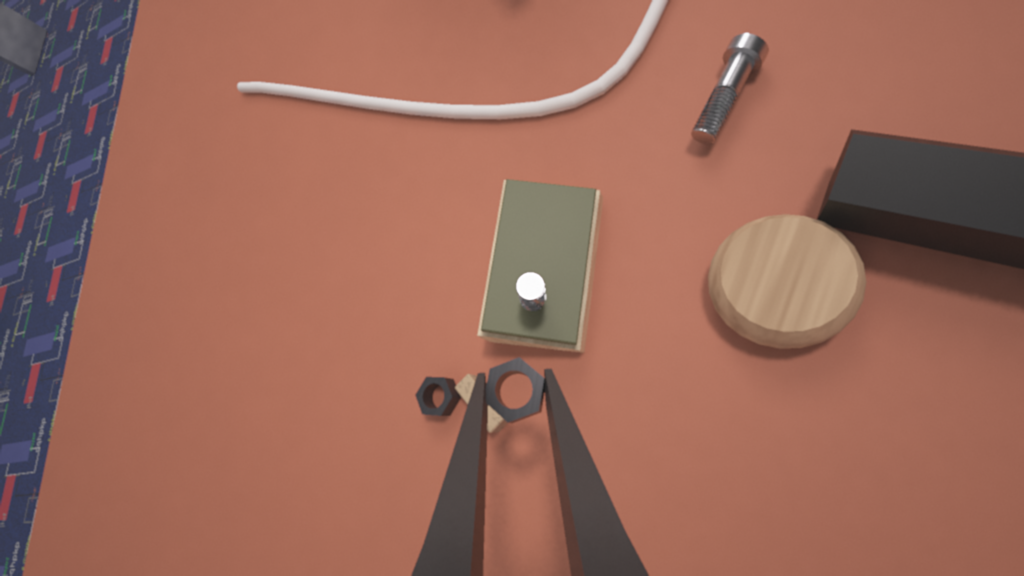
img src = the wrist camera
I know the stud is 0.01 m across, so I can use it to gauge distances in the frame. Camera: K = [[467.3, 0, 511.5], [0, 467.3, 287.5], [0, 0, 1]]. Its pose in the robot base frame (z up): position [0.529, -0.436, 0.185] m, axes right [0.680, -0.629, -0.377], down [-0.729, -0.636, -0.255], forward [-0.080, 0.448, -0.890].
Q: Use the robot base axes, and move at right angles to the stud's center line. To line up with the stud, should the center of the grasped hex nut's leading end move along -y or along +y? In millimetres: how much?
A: 23 mm +y
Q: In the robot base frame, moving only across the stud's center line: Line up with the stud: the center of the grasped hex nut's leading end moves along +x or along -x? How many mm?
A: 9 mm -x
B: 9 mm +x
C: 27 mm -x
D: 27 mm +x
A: D
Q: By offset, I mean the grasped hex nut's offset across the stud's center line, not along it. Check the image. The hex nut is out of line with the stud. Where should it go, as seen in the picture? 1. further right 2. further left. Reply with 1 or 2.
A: 1
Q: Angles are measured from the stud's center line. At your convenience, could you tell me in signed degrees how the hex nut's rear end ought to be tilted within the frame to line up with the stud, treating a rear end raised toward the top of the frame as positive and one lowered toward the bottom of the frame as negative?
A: -4.6°
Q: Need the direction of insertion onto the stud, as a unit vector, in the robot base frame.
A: [-0.19, 0.24, -0.95]
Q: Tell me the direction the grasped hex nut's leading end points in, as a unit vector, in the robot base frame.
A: [-0.19, 0.13, -0.97]
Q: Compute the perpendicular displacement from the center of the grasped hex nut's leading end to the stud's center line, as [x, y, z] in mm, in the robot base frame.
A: [27.2, 23.5, 0.6]
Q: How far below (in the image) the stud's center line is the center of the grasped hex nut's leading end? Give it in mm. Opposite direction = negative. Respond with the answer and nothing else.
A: 36
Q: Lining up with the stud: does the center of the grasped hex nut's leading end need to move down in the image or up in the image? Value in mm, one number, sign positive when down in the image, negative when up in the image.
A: -36
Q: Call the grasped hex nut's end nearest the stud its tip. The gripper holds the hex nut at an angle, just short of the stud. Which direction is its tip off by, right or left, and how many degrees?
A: Right, 4.5 degrees
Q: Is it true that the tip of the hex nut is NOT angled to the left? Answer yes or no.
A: yes
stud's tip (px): (530, 285)
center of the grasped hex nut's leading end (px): (517, 391)
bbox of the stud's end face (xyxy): [516, 272, 544, 299]
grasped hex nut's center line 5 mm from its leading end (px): (515, 390)
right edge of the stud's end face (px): (544, 285)
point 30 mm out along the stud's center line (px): (525, 261)
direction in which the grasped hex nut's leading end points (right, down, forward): [0.16, 0.30, 0.94]
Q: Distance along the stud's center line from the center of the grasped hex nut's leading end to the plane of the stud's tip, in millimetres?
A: Hard to tell from nearly end-on: roughly 5 to 22 mm. A side view would help.
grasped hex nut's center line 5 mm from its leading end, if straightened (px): (516, 391)
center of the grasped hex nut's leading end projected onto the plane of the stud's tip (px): (520, 392)
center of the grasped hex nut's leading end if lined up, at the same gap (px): (528, 276)
